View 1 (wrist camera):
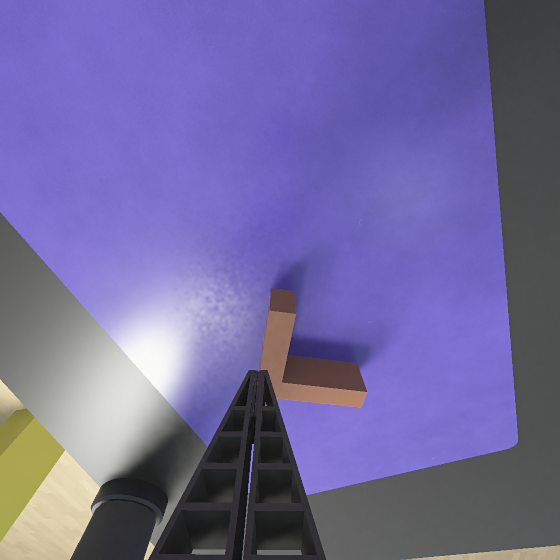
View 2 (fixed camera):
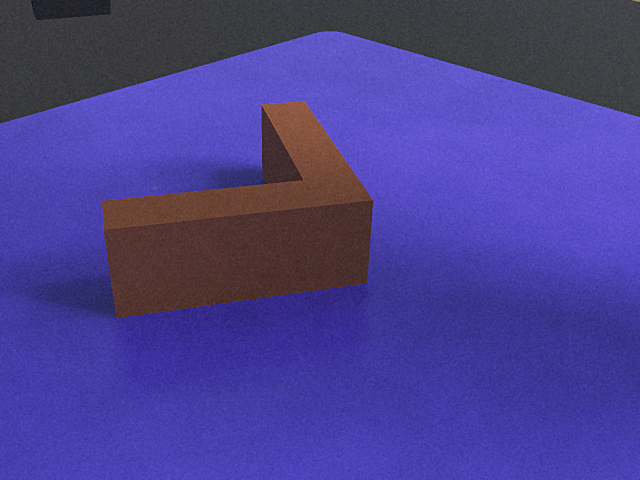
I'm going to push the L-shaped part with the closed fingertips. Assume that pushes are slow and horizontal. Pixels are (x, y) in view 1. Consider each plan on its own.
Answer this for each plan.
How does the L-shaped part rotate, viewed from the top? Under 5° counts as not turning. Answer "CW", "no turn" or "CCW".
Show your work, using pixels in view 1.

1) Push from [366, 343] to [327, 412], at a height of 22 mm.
Center of mass: [296, 361]
Looking along the push, its line passes 46 mm left of the center of mass.
Pushing on the left turns it clockwise.
Answer: CW

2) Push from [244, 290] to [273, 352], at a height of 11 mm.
Center of mass: [296, 361]
Looking along the push, its line passes 17 mm right of the center of mass.
The fingertip meets that side 62° from head-on, so it slides along it, and the force ends up near the center of mass.
Answer: no turn
